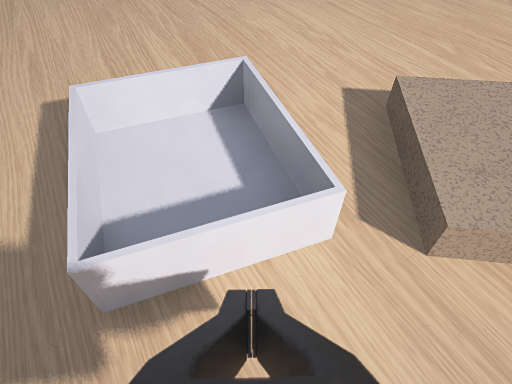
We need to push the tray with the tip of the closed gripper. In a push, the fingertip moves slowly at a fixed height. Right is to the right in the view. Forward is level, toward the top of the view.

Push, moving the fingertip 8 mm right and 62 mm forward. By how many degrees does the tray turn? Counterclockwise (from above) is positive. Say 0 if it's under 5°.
11

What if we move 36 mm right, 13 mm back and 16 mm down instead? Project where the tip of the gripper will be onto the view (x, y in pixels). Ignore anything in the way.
(335, 357)

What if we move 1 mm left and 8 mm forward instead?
(250, 293)
